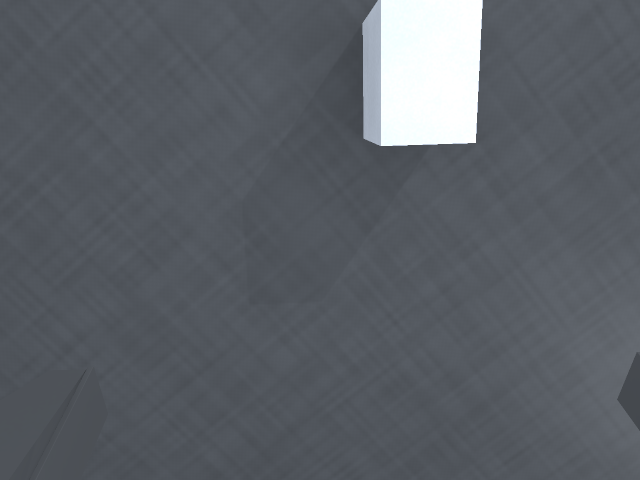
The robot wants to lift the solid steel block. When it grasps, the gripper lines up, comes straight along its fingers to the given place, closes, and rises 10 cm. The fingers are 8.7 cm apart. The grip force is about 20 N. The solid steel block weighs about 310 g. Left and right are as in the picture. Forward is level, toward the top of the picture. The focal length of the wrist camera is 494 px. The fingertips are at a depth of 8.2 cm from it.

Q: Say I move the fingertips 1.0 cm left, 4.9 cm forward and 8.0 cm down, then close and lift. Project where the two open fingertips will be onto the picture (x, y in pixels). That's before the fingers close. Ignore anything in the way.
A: (156, 92) and (450, 89)

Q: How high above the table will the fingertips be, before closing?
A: 2.5 cm

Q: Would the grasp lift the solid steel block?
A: No

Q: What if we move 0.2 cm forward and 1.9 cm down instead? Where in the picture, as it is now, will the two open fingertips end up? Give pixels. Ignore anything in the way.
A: (138, 327) and (568, 317)
